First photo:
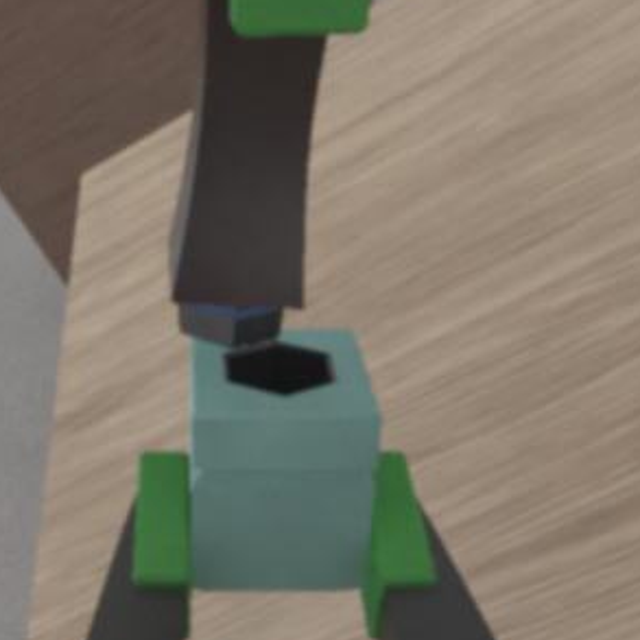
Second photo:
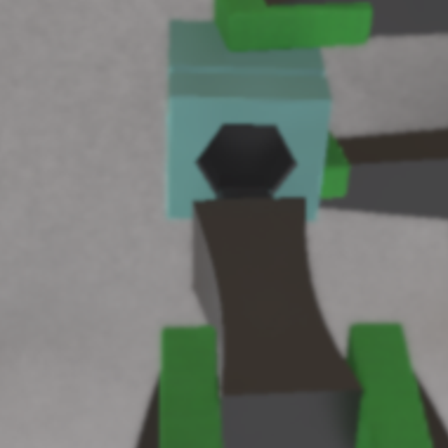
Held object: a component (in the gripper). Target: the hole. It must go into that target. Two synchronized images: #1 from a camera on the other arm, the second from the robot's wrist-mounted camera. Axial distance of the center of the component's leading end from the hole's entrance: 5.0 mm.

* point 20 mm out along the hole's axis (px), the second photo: (255, 254)
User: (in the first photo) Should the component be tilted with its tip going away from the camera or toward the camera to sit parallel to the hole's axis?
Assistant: toward
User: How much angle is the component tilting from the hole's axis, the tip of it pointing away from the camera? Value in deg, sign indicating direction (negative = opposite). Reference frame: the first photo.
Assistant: +3
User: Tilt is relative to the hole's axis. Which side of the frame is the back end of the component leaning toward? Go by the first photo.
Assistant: Right
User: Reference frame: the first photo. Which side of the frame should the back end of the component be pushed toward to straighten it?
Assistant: Left
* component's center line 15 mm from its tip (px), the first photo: (242, 186)
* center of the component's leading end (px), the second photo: (242, 220)
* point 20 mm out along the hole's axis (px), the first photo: (289, 185)
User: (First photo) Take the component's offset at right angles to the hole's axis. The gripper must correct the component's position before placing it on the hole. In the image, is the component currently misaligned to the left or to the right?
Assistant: To the left
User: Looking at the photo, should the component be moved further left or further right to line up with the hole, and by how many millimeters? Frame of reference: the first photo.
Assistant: Further right, 5.7 mm
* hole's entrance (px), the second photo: (246, 163)
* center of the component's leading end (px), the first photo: (227, 323)
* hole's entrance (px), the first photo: (279, 367)
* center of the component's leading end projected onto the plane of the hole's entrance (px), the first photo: (226, 365)
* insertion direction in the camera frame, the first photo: [0.00, 0.86, 0.51]
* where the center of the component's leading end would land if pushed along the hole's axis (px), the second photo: (240, 199)
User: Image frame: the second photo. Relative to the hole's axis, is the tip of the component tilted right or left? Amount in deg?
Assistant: left, 3 degrees
